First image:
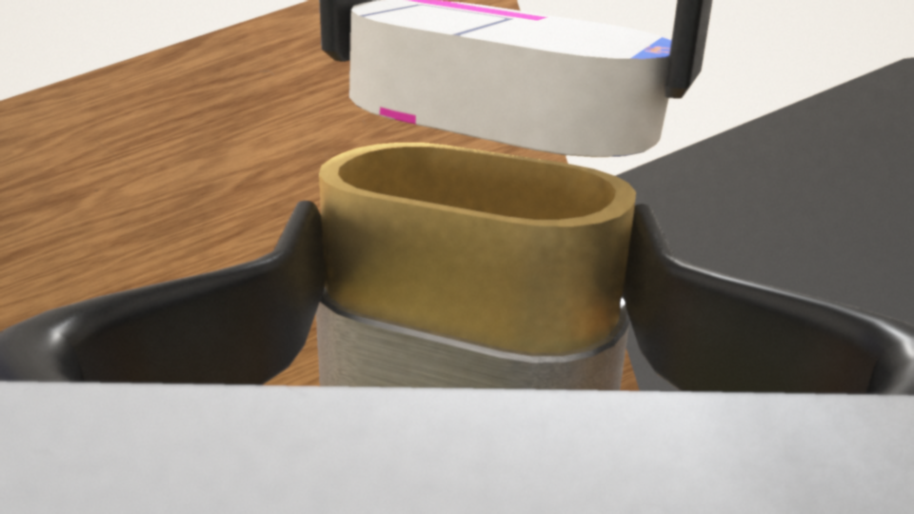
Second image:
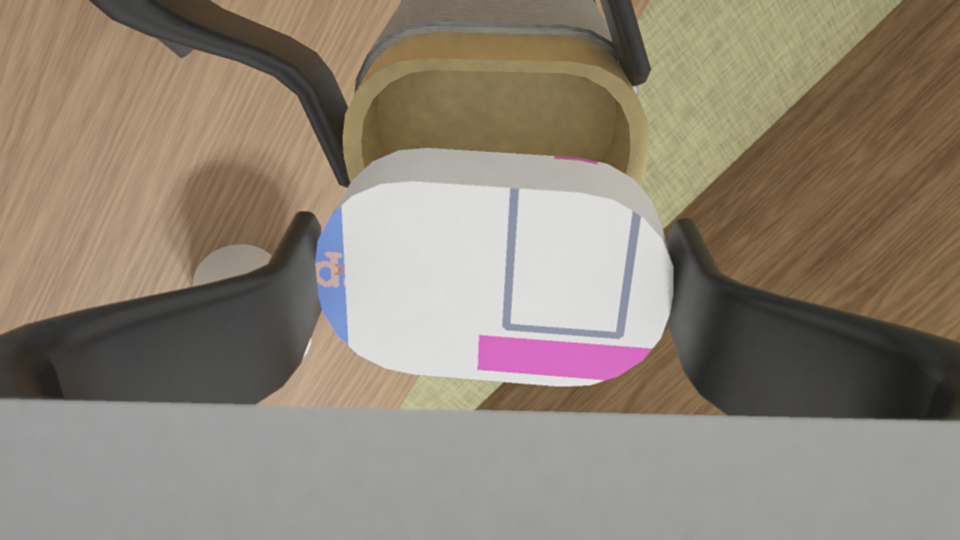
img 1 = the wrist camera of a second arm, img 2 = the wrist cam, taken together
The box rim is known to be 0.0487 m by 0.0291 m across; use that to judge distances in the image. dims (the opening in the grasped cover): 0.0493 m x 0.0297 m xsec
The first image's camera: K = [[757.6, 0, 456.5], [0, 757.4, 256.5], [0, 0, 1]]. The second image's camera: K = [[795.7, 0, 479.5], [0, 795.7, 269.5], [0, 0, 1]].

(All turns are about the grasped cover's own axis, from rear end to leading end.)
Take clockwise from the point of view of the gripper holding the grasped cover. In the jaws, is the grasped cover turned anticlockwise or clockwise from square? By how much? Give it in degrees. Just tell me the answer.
clockwise, 2 degrees
